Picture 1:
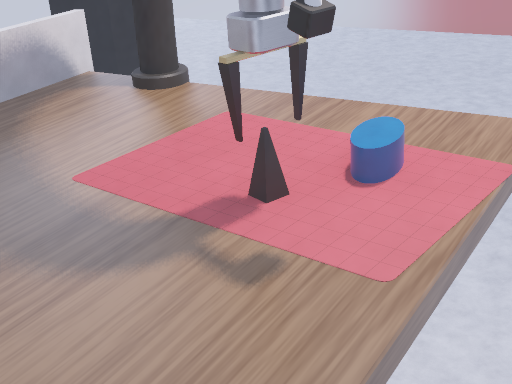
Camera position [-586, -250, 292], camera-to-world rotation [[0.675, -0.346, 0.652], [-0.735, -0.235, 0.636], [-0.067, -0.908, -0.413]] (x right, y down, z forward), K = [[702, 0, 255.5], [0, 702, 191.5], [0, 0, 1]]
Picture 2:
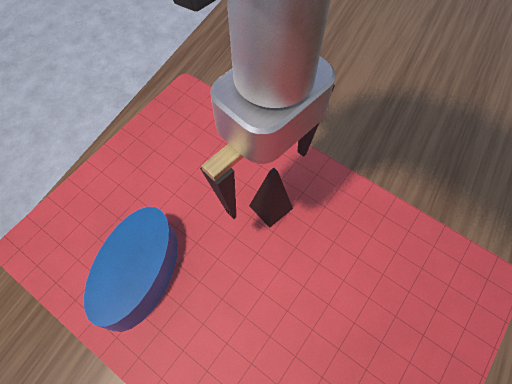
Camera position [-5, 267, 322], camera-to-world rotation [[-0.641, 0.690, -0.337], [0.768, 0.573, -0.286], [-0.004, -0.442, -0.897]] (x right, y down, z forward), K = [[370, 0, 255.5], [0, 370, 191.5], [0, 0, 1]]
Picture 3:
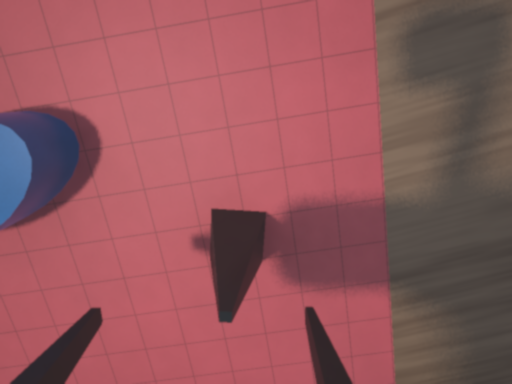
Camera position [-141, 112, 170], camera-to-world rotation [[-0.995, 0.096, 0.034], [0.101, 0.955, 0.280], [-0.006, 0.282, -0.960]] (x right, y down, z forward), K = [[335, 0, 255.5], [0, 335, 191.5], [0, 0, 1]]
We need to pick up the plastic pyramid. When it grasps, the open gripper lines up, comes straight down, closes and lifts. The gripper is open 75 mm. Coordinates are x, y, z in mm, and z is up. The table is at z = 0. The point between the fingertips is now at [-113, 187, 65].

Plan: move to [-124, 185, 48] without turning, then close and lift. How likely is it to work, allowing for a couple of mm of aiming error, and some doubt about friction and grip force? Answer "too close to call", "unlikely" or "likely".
likely
